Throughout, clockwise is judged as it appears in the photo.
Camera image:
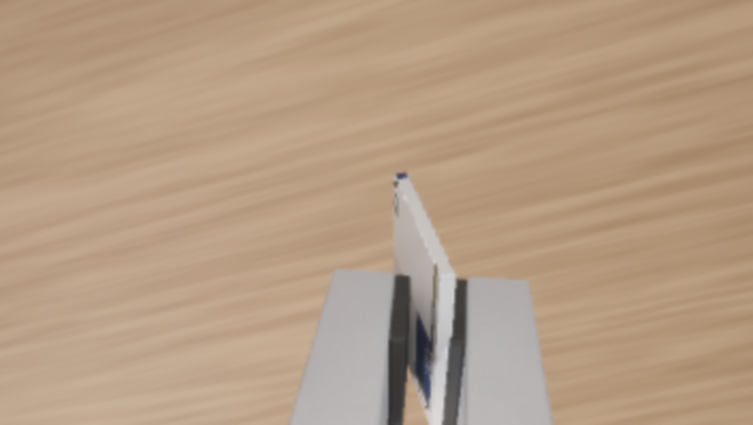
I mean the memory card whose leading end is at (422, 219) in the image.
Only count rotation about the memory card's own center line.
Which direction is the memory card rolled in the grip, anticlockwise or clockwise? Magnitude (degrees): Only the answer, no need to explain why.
anticlockwise, 19°
